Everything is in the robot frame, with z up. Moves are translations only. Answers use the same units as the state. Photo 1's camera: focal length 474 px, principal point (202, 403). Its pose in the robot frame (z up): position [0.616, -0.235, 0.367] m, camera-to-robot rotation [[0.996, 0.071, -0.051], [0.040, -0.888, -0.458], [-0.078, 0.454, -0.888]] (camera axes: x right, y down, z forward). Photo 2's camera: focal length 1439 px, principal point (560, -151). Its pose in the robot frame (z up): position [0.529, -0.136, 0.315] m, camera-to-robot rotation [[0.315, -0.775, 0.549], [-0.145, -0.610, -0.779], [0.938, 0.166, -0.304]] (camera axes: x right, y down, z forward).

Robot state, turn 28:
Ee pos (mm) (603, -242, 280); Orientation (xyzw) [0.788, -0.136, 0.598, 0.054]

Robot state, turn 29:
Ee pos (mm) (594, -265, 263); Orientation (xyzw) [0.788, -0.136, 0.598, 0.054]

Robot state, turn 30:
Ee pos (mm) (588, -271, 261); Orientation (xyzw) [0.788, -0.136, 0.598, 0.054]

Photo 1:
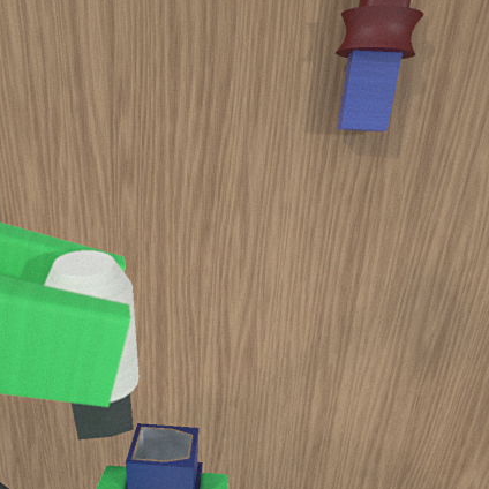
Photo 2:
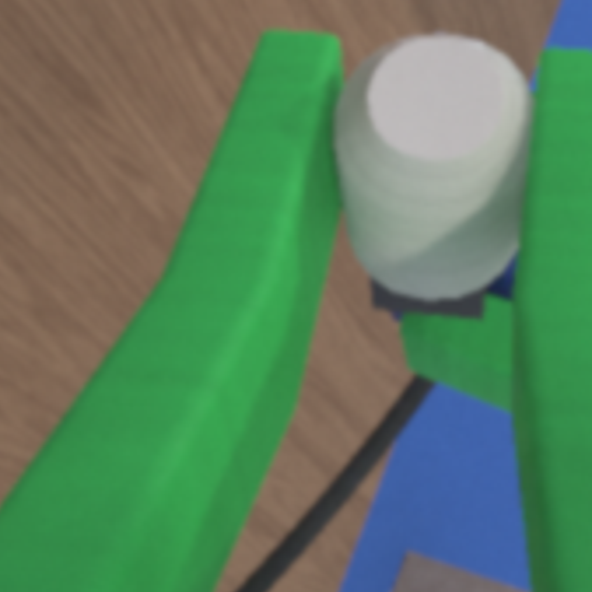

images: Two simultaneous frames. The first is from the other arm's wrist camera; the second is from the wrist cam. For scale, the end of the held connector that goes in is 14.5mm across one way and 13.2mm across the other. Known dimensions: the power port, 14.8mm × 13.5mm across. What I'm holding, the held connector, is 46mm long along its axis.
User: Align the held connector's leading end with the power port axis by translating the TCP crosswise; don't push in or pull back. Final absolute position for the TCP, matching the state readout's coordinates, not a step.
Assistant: (604, -271, 258)

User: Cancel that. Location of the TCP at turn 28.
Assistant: (603, -242, 280)

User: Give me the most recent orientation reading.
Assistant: [0.788, -0.136, 0.598, 0.054]

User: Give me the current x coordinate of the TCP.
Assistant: 588 mm
